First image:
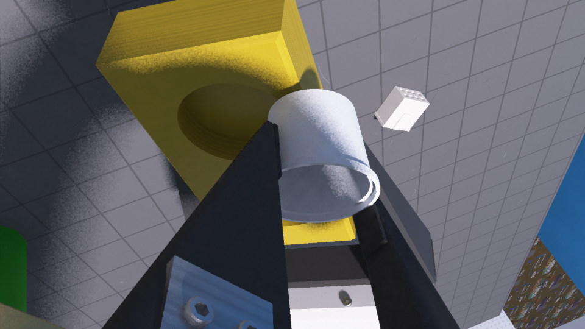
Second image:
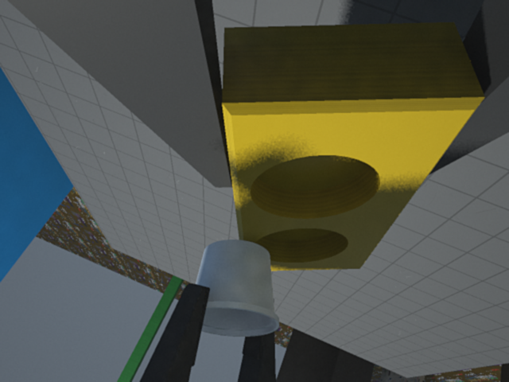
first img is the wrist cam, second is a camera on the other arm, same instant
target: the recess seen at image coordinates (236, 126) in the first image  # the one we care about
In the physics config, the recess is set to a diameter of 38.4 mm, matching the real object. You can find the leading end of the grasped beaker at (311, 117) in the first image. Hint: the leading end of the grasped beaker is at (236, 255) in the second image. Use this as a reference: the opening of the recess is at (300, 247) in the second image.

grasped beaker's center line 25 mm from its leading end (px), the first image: (316, 188)
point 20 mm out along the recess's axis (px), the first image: (227, 176)
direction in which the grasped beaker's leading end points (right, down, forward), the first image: [-0.03, -0.85, 0.52]
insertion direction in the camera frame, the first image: [0.07, -0.80, 0.59]
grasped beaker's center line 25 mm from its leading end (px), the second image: (231, 317)
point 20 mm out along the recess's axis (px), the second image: (304, 297)
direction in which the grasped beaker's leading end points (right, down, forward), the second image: [0.05, -0.81, 0.58]
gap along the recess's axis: 2 mm
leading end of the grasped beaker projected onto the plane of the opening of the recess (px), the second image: (237, 250)
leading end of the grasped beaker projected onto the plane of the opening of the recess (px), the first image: (312, 112)
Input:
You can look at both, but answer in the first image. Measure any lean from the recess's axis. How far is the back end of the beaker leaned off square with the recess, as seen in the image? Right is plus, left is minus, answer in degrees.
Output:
6.1°
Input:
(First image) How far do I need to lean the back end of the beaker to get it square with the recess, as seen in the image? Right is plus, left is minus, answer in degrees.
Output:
-6.1°
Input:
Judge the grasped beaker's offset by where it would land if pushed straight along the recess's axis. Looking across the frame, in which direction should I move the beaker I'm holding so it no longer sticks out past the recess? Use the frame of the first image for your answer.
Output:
To the left.
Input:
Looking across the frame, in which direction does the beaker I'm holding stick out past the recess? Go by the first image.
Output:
To the right.
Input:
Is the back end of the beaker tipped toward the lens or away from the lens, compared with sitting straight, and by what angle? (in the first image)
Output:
Away from the lens, 4.3°
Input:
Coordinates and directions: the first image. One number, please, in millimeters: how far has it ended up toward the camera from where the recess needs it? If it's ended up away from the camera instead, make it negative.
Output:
+11 mm
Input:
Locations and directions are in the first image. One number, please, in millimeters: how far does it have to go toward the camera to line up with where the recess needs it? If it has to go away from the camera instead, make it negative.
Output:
-11 mm
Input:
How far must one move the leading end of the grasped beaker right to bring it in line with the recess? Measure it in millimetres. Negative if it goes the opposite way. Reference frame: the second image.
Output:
26
